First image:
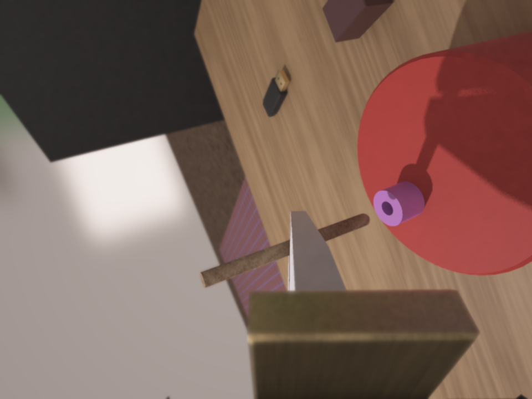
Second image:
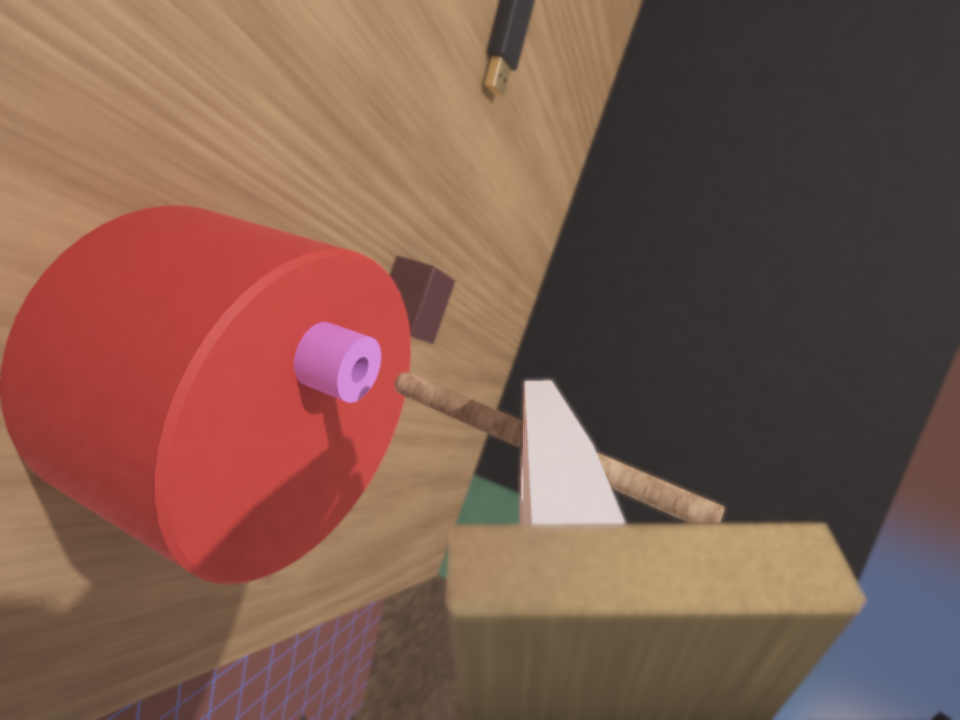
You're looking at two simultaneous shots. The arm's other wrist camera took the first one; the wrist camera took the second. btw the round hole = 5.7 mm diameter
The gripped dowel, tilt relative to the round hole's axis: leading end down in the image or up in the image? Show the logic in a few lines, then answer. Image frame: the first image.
Leading end at (367, 218)
50 mm back along its center line: (247, 263)
If it were straight, that would be at (248, 270)
The difference has a component of 7.2 px up in the image
At about 3.22 px/mm, that's 7.2 / 3.22 = 2.2 mm
Its tail end leans asin(2.2 / 50) = 3° that way, so its leading end points down in the image
Answer: down

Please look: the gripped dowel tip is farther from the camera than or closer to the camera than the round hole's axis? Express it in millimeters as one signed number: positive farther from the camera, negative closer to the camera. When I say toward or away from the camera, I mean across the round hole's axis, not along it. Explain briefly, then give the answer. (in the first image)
The first image: leading end at (367, 218), round hole at (387, 208)
The second image: leading end at (396, 380), round hole at (360, 369)
Let g be the gap along the axis, d the offset away from the first image's camera, and s the offset downward in the first image
s ≈ 0.4 mm
In the first image it looks 7.7 mm out along the axis: 0.77 g + 0.64 d = 7.7
In the second image it looks -0.7 mm across the axis (down is positive): -0.97 d + 0.23 s = -0.7
Solving: g = 9.3 mm, d = 0.8 mm
Answer: 0.8

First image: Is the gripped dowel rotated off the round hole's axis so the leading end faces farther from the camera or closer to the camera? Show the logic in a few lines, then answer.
Leading end at (367, 218)
50 mm back along its center line: (247, 263)
If it were straight, that would be at (248, 270)
The difference has a component of 2.2 px closer to the camera
At about 0.77 px/mm, that's 2.2 / 0.77 = 2.9 mm
Its tail end leans asin(2.9 / 50) = 3° that way, so its leading end points farther from the camera
Answer: farther
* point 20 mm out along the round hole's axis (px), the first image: (346, 226)
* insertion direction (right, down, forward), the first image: [0.88, -0.31, 0.36]
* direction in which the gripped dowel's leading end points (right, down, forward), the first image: [0.88, -0.26, 0.41]
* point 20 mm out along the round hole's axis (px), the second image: (441, 400)
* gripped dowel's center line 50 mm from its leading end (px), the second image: (633, 483)
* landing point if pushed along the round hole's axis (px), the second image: (360, 366)
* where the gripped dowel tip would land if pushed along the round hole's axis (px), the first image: (386, 209)
